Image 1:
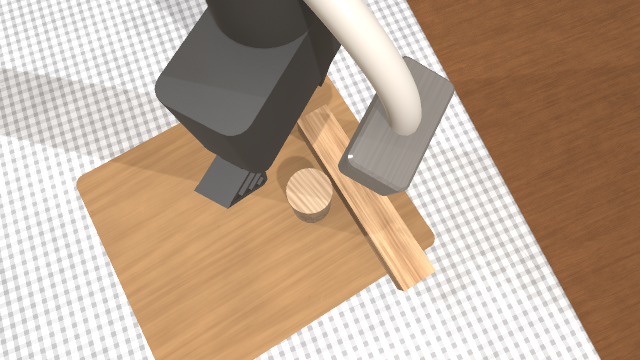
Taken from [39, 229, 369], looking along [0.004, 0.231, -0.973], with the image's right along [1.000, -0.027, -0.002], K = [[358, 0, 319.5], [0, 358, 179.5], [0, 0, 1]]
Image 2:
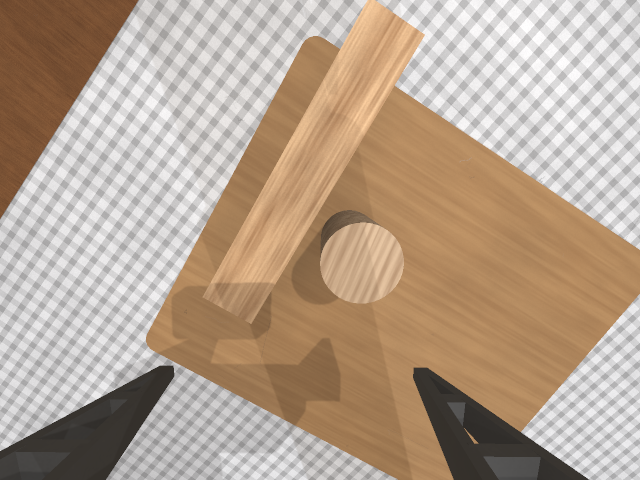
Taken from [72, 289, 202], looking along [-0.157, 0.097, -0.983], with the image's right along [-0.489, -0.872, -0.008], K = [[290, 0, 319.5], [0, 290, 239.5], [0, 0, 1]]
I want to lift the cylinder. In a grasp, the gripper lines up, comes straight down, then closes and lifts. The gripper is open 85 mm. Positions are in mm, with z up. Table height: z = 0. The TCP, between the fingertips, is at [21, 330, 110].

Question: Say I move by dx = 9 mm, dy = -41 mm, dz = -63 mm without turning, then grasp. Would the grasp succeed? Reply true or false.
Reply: true

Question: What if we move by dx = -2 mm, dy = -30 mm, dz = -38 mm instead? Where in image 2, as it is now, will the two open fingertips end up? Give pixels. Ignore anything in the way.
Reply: [267, 296] and [446, 297]

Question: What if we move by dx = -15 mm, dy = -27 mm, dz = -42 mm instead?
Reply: [277, 317] and [448, 318]

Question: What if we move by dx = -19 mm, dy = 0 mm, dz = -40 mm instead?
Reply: [235, 350] and [405, 351]

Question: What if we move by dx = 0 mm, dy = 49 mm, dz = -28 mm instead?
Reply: [118, 378] and [299, 379]

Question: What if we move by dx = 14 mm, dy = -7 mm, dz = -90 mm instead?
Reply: [239, 263] and [370, 263]

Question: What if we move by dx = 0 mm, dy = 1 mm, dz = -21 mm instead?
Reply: [196, 341] and [395, 342]

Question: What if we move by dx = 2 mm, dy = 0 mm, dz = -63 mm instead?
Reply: [228, 299] and [377, 300]
